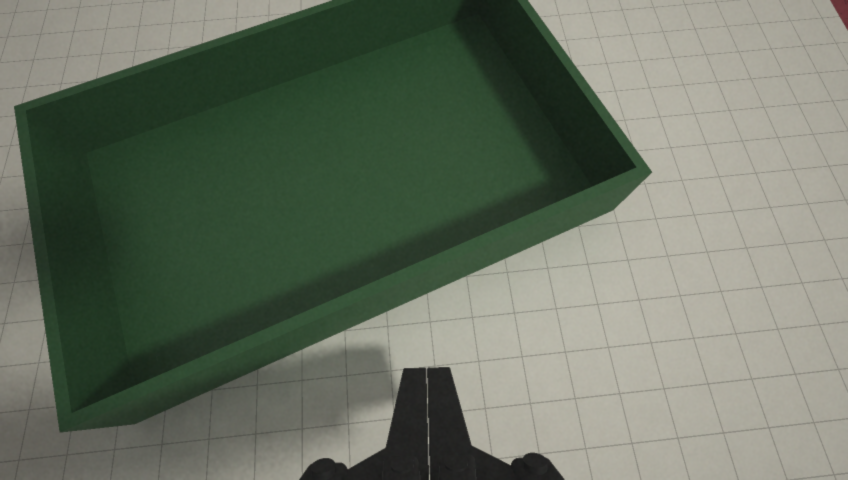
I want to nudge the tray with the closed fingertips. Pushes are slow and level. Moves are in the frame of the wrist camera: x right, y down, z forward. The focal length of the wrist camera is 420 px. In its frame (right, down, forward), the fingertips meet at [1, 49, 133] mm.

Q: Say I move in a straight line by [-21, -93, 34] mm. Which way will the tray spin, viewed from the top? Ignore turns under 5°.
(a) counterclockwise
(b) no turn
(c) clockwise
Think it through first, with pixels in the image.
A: The push goes from [427, 396] to [374, 130].
In the image, it goes mostly up.
The center of mass is at [334, 169]. Projected to the push's height, it's at [325, 148].
The push's line passes right of the center of mass.
Pushing up, right of the center of mass, turns it counterclockwise.
Answer: a

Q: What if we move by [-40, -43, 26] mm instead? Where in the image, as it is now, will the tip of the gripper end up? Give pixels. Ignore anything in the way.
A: [322, 255]
